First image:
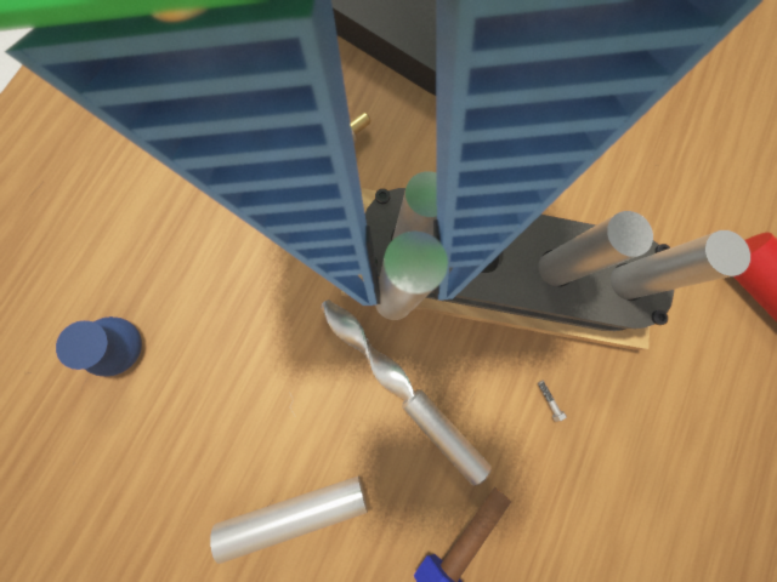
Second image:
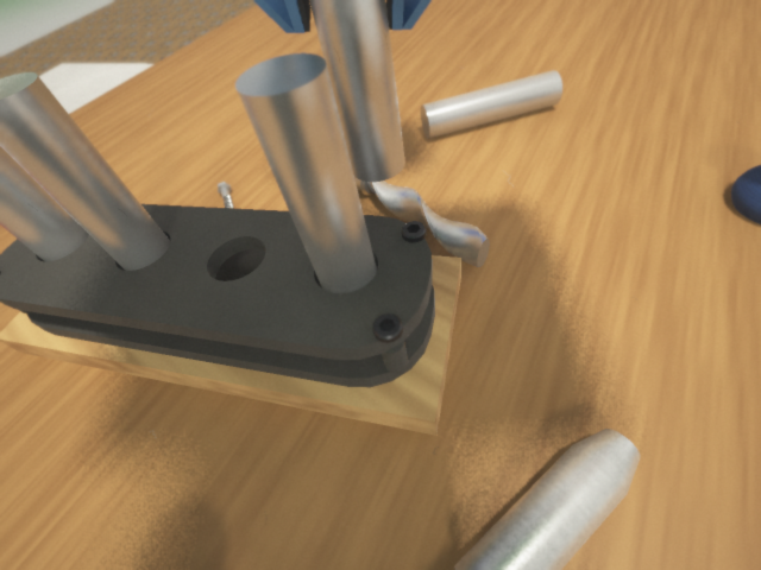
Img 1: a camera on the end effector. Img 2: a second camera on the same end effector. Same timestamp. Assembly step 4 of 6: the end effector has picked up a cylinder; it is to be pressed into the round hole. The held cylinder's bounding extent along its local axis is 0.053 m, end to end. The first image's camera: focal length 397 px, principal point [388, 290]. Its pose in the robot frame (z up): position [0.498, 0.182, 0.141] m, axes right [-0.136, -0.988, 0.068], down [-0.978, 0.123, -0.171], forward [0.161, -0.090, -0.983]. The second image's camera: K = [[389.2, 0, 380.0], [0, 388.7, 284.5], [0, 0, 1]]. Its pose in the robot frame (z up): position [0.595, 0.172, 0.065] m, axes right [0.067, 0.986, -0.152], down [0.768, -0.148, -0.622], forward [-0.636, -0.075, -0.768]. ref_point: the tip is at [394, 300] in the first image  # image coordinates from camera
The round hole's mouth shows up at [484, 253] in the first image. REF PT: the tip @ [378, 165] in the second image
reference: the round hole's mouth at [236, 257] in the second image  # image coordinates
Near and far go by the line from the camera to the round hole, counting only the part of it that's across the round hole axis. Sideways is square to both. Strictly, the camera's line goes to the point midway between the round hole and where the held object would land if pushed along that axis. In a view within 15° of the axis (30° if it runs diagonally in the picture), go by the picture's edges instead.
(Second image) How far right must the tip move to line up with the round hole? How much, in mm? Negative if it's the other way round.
-38.6
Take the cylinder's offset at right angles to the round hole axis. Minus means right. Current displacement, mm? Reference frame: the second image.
-38.6 mm
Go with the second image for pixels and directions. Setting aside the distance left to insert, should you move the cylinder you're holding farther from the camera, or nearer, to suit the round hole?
Nearer
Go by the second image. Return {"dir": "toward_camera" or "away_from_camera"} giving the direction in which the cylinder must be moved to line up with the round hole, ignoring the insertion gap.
{"dir": "toward_camera"}
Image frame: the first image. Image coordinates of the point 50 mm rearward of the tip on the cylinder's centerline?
[414, 265]
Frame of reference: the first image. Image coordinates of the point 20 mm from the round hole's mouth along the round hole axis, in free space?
[503, 237]
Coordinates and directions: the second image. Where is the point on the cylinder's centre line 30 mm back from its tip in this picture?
[351, 17]
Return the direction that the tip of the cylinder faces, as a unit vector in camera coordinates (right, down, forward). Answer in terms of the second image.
[0.15, 0.62, 0.77]
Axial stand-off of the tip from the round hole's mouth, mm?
8.7 mm
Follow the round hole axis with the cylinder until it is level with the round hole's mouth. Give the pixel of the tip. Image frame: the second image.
[383, 194]
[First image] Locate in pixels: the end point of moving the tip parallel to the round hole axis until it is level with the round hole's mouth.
[392, 304]
